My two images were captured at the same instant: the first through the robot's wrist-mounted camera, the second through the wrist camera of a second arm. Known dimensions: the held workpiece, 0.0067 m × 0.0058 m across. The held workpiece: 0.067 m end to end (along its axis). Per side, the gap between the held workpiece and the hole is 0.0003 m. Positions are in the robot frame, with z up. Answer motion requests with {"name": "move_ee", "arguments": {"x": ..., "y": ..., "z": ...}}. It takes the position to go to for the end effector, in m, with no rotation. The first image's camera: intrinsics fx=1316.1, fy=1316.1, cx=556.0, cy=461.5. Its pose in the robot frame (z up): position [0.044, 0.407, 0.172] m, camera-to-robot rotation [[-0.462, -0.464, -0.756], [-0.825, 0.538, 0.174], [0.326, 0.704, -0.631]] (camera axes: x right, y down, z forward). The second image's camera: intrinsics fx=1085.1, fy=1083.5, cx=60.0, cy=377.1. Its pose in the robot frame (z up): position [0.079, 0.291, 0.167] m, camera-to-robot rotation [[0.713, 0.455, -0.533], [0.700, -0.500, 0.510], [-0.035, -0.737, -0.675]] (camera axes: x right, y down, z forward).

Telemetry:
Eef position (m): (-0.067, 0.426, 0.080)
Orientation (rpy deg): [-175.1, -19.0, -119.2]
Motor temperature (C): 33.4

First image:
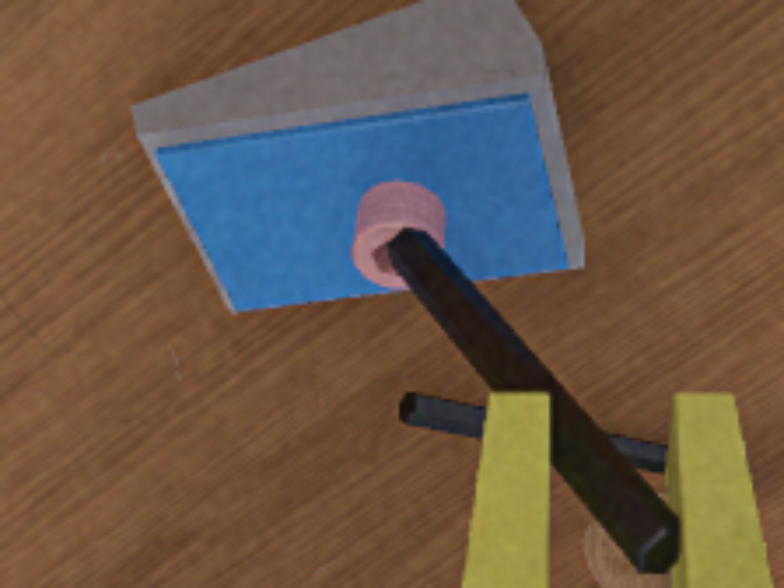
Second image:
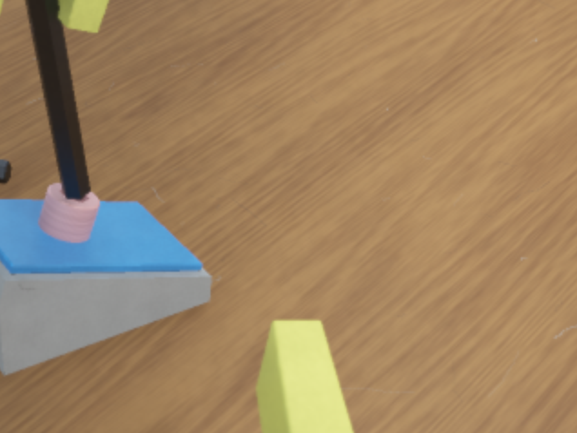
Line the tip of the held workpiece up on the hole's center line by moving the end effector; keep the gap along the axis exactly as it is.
{"name": "move_ee", "arguments": {"x": -0.071, "y": 0.430, "z": 0.079}}
